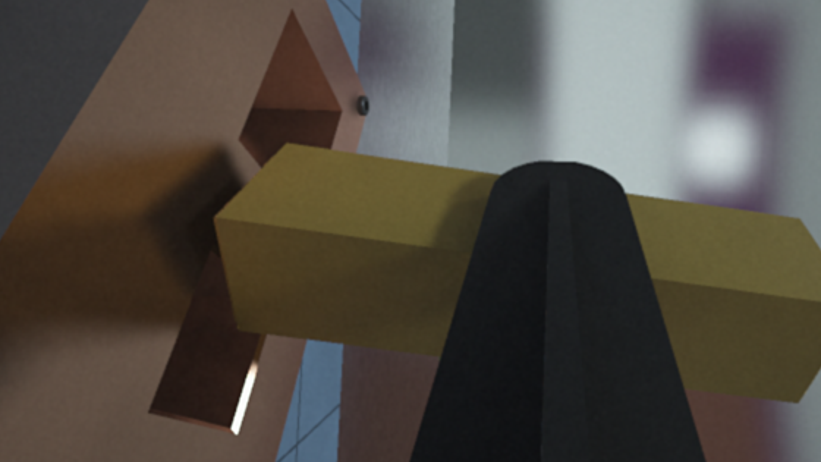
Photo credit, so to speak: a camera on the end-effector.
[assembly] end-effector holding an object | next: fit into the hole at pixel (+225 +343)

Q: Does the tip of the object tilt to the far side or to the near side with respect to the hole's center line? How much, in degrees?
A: near side, 5°
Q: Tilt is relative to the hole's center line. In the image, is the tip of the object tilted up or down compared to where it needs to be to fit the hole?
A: up
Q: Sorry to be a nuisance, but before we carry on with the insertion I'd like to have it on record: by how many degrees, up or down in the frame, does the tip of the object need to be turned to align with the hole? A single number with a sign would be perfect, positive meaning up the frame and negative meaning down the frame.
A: -5°
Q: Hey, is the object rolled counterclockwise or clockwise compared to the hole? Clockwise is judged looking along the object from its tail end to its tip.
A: clockwise
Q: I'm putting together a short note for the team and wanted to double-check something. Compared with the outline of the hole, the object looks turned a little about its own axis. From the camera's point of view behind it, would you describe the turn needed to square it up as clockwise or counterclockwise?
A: Counterclockwise
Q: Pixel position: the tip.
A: (257, 231)
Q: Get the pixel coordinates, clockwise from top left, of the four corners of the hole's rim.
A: (214, 249), (275, 298), (236, 429), (153, 407)
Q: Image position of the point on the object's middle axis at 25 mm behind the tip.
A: (392, 250)
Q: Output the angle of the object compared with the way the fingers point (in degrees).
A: 90°
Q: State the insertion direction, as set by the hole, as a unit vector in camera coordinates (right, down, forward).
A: [-1.00, -0.03, 0.02]
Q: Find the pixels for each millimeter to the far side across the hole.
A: 3.3
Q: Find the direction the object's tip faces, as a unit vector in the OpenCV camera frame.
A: [-0.99, -0.14, -0.05]
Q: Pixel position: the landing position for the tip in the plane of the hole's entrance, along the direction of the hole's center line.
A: (239, 231)
